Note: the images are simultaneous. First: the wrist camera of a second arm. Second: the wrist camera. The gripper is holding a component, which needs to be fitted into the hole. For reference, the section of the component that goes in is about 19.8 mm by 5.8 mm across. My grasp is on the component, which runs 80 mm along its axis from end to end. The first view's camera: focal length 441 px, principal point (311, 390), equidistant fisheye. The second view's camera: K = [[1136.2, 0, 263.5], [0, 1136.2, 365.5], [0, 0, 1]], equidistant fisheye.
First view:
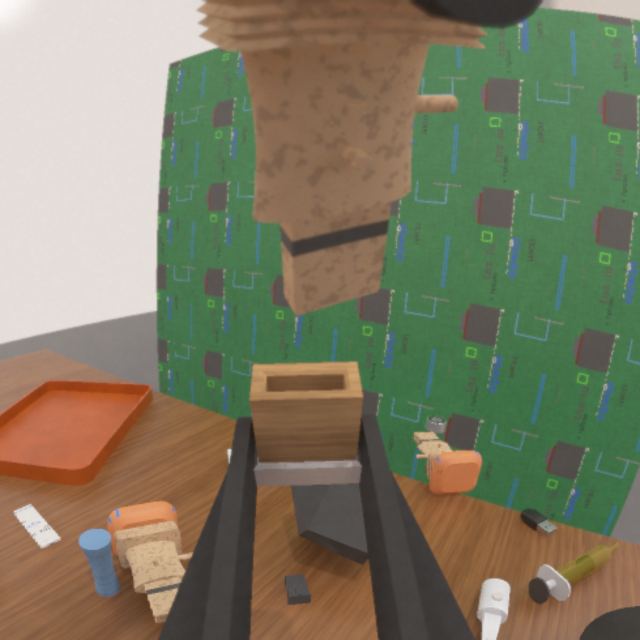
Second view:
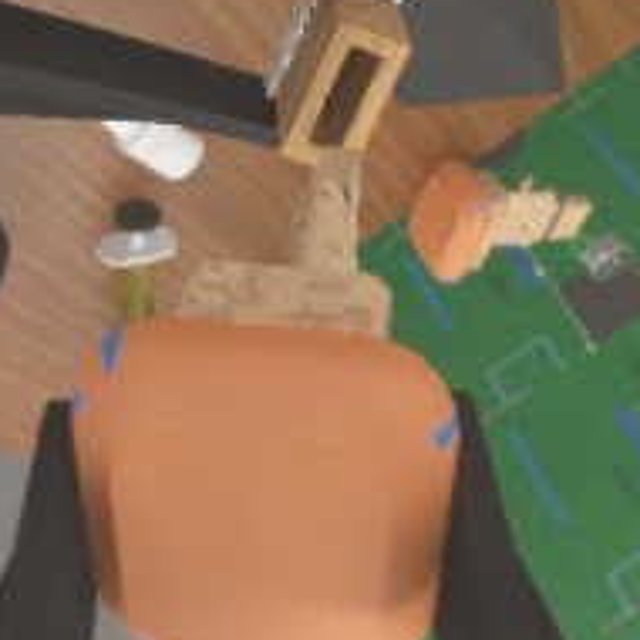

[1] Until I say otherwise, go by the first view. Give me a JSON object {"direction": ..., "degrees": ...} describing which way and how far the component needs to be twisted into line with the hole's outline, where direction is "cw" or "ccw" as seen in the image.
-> {"direction": "cw", "degrees": 21}
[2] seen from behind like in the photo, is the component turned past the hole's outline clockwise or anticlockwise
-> anticlockwise
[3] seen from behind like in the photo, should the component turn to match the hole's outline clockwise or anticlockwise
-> clockwise
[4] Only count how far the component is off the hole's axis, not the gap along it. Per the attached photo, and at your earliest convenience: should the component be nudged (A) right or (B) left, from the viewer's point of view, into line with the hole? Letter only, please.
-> B
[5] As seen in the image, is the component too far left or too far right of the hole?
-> Too far right
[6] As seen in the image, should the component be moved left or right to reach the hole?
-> Left
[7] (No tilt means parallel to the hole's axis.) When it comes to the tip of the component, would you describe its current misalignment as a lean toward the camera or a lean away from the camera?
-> Away
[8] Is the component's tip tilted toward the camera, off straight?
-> No.
